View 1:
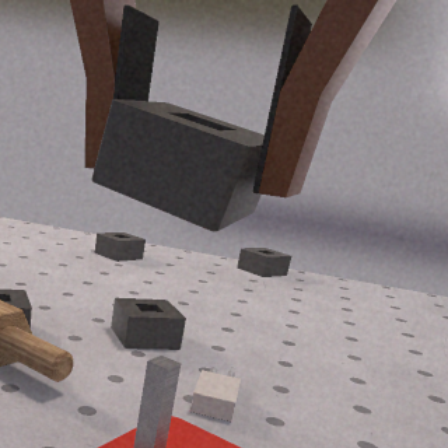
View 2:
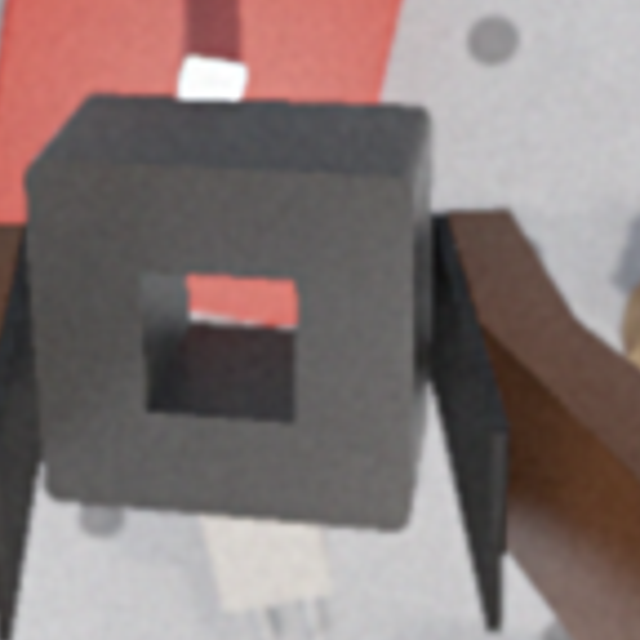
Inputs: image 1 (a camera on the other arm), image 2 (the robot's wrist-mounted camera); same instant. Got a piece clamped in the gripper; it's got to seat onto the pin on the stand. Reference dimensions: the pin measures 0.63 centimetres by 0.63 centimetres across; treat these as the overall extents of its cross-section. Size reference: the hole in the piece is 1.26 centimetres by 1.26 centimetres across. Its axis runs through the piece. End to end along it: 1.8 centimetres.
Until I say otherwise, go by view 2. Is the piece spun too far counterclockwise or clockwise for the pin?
Counterclockwise
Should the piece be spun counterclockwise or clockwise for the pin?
Clockwise
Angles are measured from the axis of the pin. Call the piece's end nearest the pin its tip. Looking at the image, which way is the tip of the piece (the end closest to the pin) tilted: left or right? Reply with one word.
right
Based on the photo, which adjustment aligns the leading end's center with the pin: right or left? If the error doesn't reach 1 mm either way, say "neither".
Left
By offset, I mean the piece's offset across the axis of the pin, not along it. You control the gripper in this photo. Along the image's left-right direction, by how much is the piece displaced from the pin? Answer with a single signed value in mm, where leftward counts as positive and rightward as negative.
-4.2 mm
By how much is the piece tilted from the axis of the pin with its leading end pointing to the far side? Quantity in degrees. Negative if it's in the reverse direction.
3
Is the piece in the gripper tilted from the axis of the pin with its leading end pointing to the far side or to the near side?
Far side
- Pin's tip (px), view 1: [164, 362]
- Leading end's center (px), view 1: [176, 197]
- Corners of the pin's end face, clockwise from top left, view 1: [147, 360], [161, 355], [181, 363], [167, 369]
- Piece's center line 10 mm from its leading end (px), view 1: [190, 155]
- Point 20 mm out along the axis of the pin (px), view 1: [177, 288]
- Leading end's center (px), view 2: [257, 260]
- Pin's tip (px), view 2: [210, 89]
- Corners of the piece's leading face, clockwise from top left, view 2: [80, 89], [433, 103], [429, 428], [97, 403]
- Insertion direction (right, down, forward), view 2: [0.01, -0.36, 0.93]
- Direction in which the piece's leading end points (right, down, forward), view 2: [0.21, -0.31, 0.93]
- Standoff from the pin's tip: 41.4 mm
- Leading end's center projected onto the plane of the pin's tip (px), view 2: [247, 93]
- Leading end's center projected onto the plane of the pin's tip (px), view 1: [150, 357]
